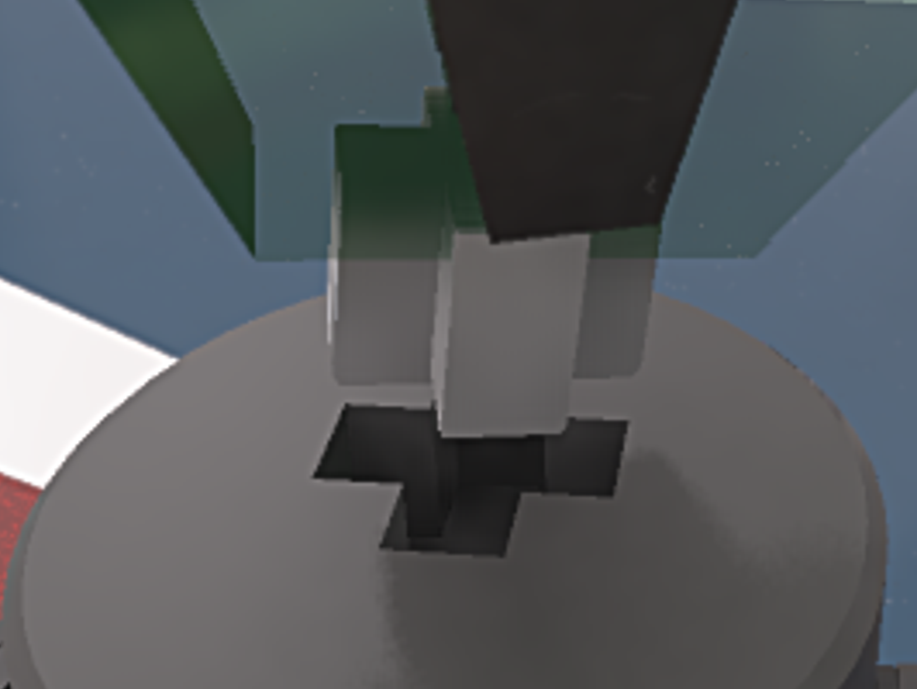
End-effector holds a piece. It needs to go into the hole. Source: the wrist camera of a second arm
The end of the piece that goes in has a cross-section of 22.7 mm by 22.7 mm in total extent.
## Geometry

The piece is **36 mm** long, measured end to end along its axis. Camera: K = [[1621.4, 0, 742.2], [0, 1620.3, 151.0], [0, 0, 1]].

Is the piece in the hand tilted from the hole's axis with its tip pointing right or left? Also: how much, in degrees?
8° left

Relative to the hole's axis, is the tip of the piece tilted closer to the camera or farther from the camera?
Closer

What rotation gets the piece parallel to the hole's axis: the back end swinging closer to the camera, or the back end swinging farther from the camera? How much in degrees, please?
2° closer

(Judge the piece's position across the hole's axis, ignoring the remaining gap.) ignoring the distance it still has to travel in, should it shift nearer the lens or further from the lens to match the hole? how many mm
nearer the lens, 1.9 mm

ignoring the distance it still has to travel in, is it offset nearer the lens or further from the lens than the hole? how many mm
further from the lens, 1.9 mm

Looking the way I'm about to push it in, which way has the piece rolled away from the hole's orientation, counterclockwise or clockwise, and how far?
Counterclockwise, 19°.

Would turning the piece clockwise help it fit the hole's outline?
Yes.

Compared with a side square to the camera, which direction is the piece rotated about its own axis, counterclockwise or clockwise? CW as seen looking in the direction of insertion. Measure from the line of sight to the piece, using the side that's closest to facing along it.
Counterclockwise

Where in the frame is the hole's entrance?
[474, 449]

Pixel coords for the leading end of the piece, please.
[482, 349]

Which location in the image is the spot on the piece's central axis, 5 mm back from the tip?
[487, 293]

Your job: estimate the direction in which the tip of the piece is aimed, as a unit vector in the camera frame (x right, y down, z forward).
[-0.15, 0.89, 0.44]

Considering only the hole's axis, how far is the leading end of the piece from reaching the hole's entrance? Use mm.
8.1 mm

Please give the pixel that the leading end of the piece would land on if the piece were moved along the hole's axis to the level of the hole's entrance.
[488, 432]

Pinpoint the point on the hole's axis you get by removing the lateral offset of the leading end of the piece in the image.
[468, 365]

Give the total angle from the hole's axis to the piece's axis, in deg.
8

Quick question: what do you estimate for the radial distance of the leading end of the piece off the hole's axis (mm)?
2.2
